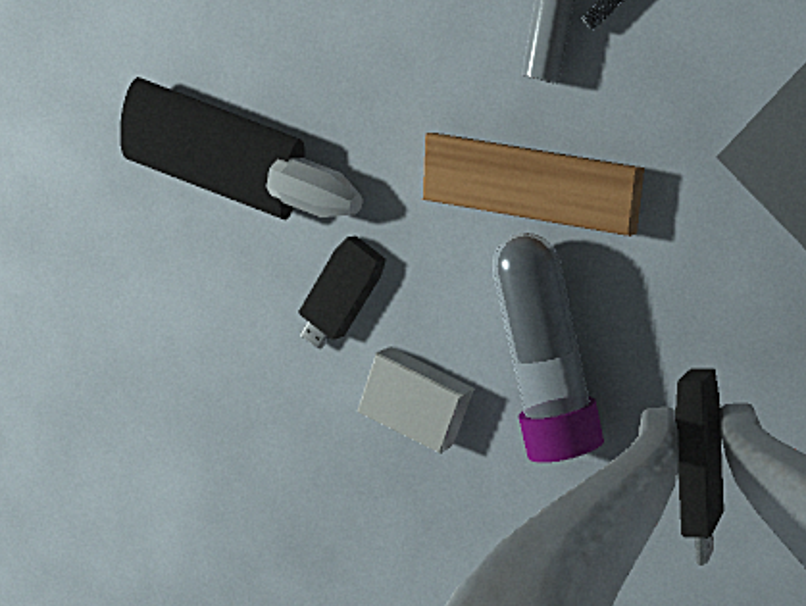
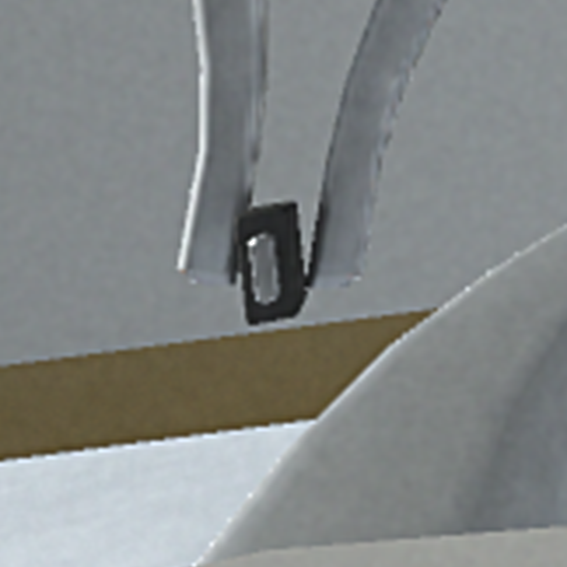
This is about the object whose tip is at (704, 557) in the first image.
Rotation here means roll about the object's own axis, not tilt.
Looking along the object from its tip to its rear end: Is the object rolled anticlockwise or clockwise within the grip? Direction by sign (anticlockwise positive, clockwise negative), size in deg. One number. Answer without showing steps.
14.5
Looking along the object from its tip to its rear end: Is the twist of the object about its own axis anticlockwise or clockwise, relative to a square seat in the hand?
anticlockwise
